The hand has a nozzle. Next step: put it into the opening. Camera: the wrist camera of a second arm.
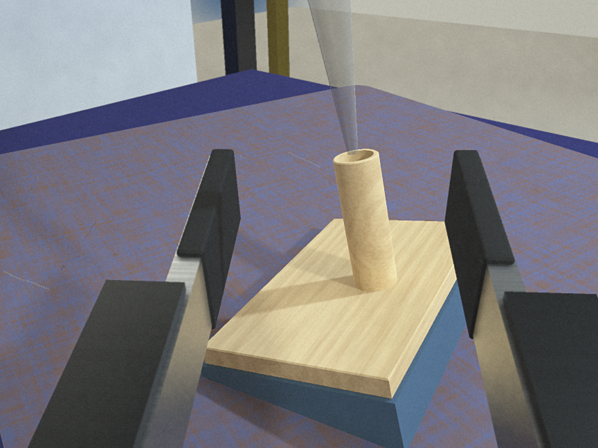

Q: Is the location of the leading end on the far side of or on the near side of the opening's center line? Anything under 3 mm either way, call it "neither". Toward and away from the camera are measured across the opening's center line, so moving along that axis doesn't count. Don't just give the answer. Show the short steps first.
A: Leading end at (352, 153), opening at (355, 155)
Gap along the axis ≈ 26.8 mm
Pushed straight in, it lands at (370, 257)
Its miss has a component of 98.1 px to the near side
Scale that way ≈ 1.11 px/mm
Offset = 98.1 / 1.11 = 88.4 mm
Final answer: Near side
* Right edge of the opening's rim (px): (373, 152)
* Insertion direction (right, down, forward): [0.20, 0.92, 0.32]
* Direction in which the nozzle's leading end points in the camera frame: [0.19, 0.93, 0.31]
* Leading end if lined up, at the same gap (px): (344, 86)
